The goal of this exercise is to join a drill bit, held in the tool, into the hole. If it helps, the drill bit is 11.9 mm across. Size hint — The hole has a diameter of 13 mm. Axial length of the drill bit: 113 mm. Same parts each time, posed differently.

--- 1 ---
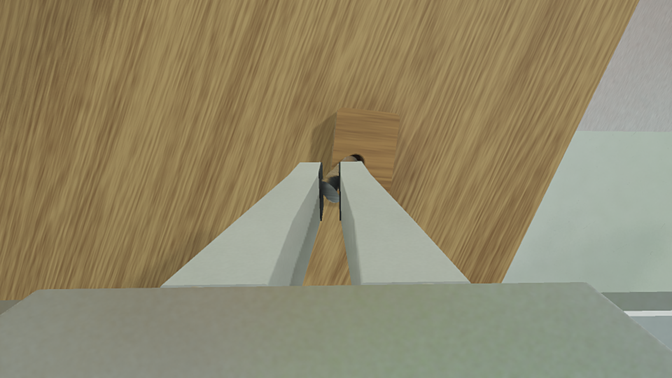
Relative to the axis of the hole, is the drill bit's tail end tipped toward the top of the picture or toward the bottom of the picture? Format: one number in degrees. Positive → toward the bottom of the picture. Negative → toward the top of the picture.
0

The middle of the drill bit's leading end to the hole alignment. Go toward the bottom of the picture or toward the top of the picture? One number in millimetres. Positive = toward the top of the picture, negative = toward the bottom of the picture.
0.3

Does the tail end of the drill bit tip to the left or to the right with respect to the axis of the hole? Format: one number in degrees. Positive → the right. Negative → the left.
-9

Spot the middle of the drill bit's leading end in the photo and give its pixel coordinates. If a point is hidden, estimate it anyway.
x=350, y=164

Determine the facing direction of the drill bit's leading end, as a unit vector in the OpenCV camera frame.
[0.12, -0.17, 0.98]

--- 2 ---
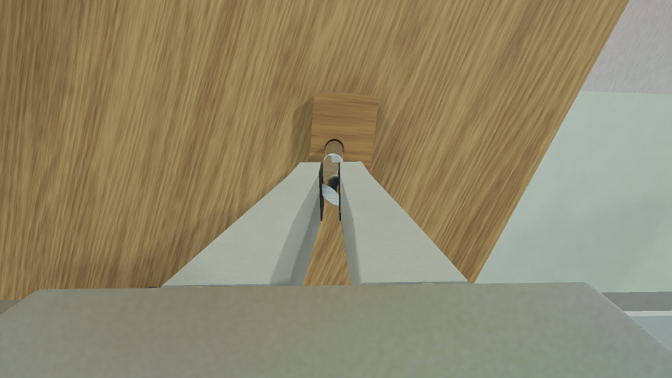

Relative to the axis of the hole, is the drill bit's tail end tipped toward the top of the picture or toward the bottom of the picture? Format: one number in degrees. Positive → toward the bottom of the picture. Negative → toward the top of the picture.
0

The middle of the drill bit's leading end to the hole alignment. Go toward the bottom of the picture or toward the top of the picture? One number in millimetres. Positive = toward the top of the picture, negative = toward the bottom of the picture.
0.0

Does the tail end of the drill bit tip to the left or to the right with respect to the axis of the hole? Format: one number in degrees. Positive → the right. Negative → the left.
0

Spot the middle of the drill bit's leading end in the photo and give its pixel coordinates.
x=334, y=148

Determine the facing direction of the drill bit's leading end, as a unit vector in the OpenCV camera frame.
[0.01, -0.28, 0.96]

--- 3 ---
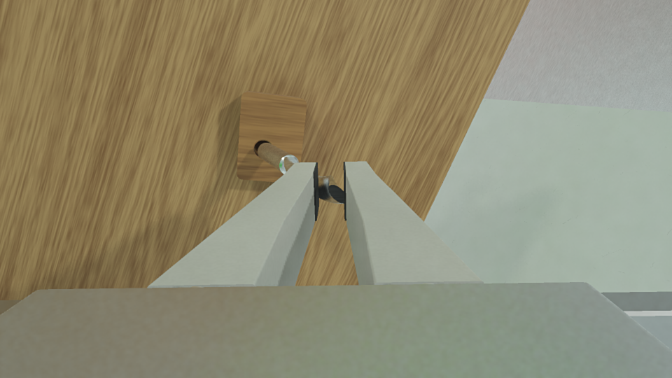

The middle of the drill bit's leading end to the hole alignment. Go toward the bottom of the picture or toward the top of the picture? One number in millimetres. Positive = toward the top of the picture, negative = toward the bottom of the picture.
-0.6

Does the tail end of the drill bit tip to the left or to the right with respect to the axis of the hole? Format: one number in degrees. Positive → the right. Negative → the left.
15

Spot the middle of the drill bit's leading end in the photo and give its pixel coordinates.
x=265, y=151

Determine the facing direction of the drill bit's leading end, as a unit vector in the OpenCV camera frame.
[-0.44, -0.25, 0.86]

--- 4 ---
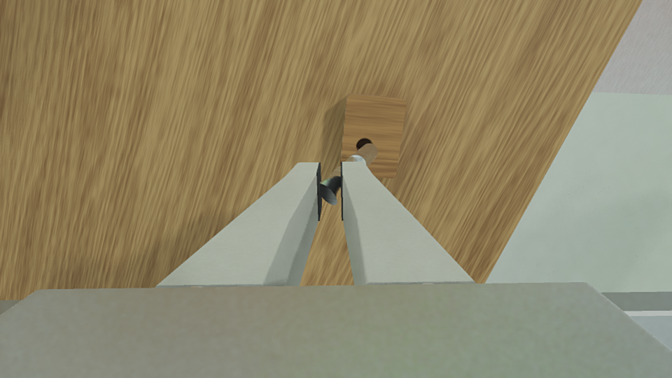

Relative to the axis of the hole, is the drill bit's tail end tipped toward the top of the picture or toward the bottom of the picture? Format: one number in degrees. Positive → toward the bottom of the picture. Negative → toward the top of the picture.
-1

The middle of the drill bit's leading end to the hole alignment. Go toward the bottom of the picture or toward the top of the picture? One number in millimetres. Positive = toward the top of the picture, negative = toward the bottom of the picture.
-1.2

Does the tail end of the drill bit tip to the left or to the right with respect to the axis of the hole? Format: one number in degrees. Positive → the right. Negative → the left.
-14

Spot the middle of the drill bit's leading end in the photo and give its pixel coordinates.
x=369, y=151

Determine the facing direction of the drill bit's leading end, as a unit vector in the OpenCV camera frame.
[0.25, -0.26, 0.93]

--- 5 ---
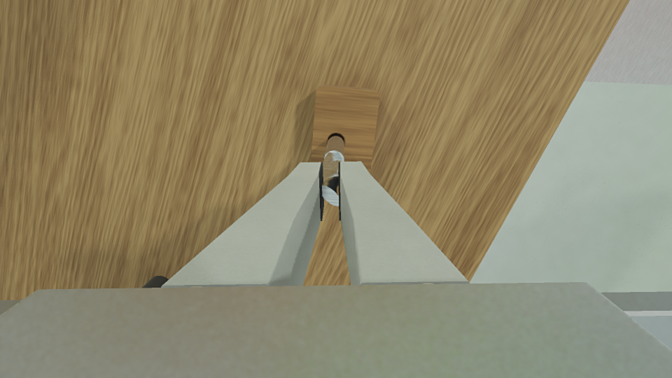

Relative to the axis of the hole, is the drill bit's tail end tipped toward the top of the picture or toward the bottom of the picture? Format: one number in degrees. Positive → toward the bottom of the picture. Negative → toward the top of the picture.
0

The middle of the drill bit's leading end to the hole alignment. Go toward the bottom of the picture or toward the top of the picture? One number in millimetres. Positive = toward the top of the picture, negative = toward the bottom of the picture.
0.1

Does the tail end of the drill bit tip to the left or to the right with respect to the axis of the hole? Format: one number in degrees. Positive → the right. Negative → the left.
0

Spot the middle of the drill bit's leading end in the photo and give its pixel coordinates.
x=335, y=144

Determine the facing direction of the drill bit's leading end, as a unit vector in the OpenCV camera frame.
[0.02, -0.31, 0.95]

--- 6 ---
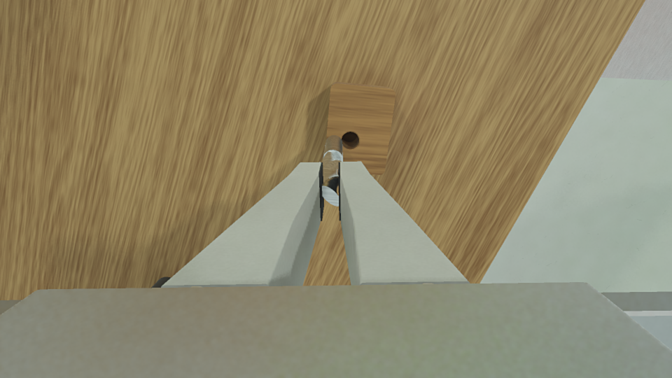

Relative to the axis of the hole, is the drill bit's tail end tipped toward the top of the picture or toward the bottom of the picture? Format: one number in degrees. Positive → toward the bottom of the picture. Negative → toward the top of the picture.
0

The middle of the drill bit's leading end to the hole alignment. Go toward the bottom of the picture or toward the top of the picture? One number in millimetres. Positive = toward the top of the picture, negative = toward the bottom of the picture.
1.1

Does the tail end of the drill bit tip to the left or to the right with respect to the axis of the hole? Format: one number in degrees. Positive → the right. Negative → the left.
0

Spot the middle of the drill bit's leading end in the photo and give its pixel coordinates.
x=334, y=143

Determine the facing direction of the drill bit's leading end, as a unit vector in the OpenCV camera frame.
[0.01, -0.32, 0.95]
